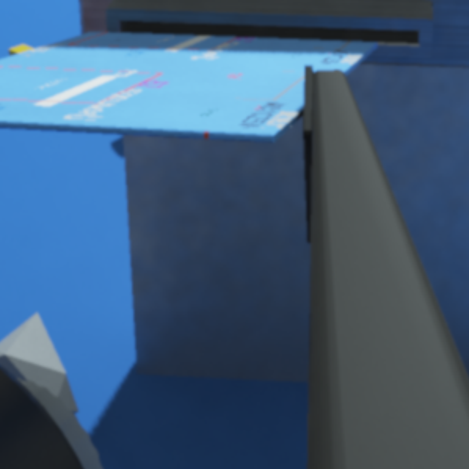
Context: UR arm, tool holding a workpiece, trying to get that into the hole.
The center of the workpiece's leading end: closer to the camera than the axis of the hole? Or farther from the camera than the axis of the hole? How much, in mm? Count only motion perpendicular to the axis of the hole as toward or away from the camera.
2.2 mm farther
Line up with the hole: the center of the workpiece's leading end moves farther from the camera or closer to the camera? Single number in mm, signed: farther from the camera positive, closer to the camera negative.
-2.2
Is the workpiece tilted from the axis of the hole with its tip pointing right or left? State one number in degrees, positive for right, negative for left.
11
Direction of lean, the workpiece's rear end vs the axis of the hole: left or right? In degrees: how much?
11° left
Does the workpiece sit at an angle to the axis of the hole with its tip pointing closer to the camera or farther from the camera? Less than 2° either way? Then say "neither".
Farther
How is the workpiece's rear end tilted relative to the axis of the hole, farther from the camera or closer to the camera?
Closer
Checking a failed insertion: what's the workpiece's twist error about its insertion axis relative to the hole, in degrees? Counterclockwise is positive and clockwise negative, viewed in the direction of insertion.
2°
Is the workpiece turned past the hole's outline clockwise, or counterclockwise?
counterclockwise
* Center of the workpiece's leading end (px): [231, 39]
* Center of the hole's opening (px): [268, 33]
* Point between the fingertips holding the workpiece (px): [91, 123]
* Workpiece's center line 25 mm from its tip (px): [193, 57]
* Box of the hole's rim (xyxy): [119, 21, 418, 44]
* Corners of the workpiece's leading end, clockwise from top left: [98, 31], [369, 42], [369, 47], [98, 36]
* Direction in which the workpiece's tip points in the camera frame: [0.17, -0.11, 0.98]
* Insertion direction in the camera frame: [0.06, -0.37, 0.93]
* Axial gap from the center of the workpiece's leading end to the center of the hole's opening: 3.1 mm
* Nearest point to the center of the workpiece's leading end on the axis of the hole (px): [266, 39]
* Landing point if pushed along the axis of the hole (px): [233, 33]
